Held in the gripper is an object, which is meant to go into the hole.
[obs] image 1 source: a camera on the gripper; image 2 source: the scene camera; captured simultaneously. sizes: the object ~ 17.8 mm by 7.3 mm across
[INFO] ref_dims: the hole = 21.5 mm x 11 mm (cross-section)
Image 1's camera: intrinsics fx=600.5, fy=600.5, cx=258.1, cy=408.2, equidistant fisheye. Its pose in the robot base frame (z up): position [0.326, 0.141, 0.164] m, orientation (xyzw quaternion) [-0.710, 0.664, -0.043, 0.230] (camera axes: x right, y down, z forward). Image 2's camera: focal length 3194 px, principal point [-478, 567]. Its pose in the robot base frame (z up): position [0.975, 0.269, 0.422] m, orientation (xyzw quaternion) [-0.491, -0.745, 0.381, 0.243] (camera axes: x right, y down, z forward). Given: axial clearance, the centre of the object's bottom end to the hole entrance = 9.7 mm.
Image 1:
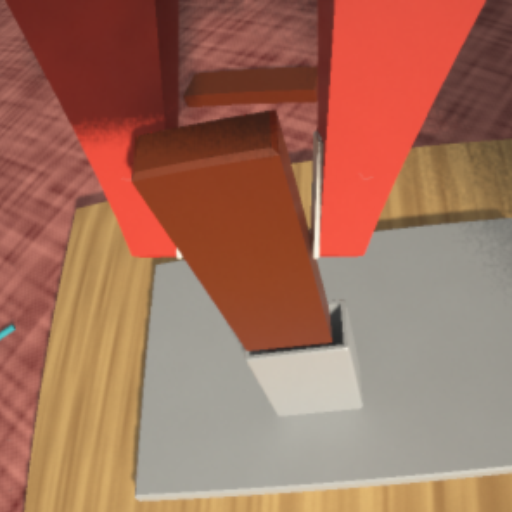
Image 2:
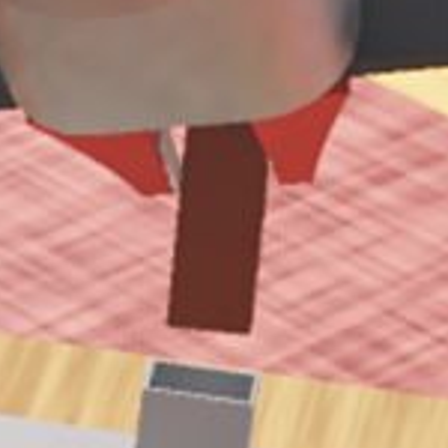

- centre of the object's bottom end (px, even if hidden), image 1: [288, 331]
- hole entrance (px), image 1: [295, 328]
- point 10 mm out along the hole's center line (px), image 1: [286, 305]
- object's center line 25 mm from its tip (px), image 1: [264, 278]
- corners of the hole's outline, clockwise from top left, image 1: [249, 314], [340, 302], [343, 344], [249, 355]
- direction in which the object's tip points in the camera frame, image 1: [0.21, 0.25, 0.95]
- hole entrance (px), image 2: [201, 381]
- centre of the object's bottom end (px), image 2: [209, 326]
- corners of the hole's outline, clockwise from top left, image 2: [154, 360], [255, 375], [249, 402], [147, 387]
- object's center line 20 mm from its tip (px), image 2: [218, 239]
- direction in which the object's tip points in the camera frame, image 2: [0.00, 0.89, 0.46]
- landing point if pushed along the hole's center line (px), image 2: [204, 365]
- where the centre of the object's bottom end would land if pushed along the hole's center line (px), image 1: [297, 353]

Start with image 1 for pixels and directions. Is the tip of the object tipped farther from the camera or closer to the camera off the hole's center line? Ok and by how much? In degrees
8.8° farther

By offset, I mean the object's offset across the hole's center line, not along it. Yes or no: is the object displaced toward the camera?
Yes

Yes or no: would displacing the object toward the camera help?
No

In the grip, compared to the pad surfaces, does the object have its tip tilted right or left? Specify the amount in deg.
12.0° right

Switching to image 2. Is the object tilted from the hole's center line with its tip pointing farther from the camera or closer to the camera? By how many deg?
8.7° closer
